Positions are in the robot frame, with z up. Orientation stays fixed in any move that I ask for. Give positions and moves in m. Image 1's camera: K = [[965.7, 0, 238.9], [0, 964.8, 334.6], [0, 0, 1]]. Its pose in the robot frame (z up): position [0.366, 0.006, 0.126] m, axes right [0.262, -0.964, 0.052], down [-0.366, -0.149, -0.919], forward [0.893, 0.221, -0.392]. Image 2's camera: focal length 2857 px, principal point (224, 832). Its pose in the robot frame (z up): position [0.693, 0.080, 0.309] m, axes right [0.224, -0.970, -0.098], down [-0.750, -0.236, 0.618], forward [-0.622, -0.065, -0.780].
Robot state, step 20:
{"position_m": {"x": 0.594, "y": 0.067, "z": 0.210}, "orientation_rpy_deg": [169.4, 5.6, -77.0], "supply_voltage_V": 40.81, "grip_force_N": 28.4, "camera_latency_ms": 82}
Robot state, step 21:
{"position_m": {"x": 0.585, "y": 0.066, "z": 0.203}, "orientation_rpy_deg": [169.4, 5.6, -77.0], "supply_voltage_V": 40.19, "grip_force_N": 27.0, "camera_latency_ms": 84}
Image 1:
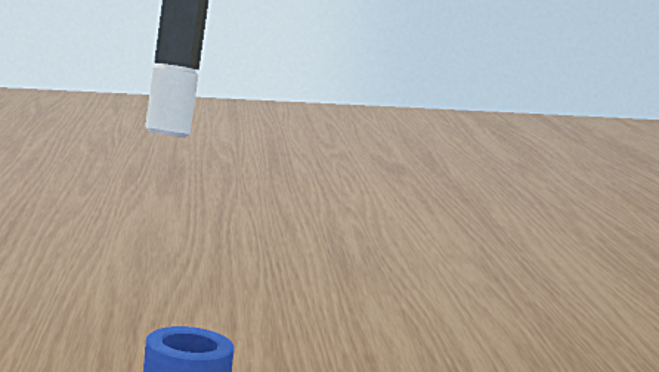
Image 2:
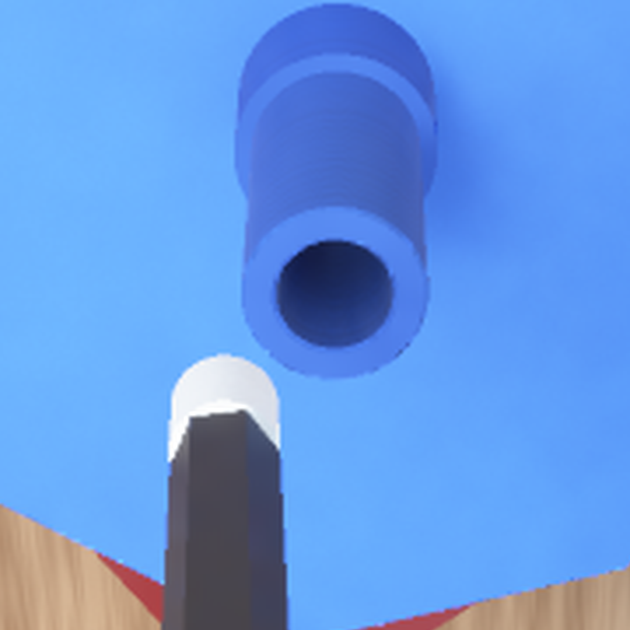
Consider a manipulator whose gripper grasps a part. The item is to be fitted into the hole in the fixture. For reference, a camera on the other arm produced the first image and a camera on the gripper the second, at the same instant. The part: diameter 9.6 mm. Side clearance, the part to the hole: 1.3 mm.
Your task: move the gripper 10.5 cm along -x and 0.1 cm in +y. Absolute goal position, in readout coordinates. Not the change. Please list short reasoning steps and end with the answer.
Now at {"x": 0.585, "y": 0.066, "z": 0.203}
Move by {"x": -0.105, "y": 0.001, "z": 0.000}
x: 0.585 - 0.105 = 0.480
y: 0.066 + 0.001 = 0.067
z: 0.203 + 0.000 = 0.203
Answer: {"x": 0.480, "y": 0.067, "z": 0.203}

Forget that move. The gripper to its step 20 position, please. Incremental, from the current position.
{"x": 0.009, "y": 0.001, "z": 0.007}
